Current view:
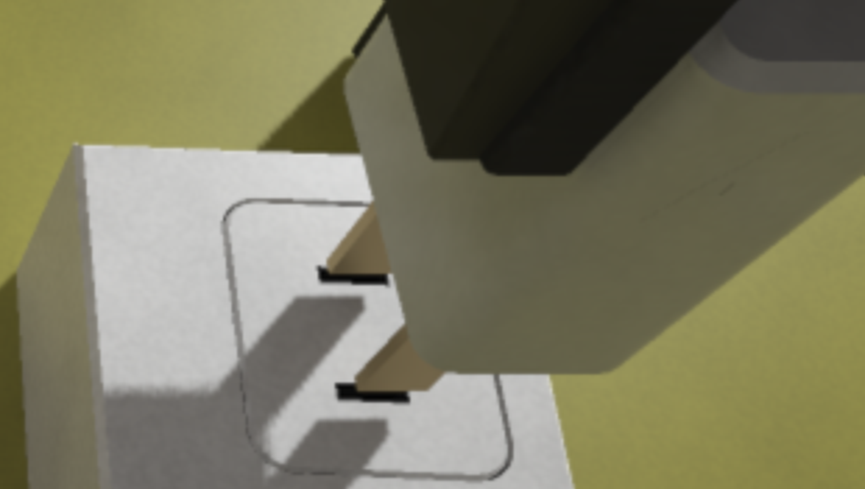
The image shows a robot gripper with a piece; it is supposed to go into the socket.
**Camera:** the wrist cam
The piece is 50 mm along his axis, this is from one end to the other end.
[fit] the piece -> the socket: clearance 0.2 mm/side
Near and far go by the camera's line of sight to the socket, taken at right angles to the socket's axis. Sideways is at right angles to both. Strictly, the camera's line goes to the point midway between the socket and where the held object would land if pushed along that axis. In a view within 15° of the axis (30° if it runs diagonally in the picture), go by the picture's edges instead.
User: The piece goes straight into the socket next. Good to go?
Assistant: No. Roll the piece 3° clockwise, as seen from its top. Then guide it straight in.
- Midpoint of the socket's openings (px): (362, 333)
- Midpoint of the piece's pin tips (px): (373, 326)
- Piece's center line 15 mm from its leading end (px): (461, 229)
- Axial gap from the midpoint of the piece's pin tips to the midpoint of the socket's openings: 2 mm
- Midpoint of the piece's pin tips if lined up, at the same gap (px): (373, 321)
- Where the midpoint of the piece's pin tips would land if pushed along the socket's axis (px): (362, 338)
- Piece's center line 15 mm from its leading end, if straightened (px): (461, 233)
